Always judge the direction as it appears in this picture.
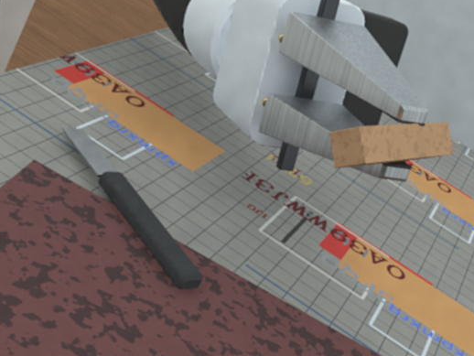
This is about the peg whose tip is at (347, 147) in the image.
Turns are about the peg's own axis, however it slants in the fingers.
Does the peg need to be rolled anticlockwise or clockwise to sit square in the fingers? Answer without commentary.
clockwise
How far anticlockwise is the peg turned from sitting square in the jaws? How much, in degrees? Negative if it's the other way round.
29
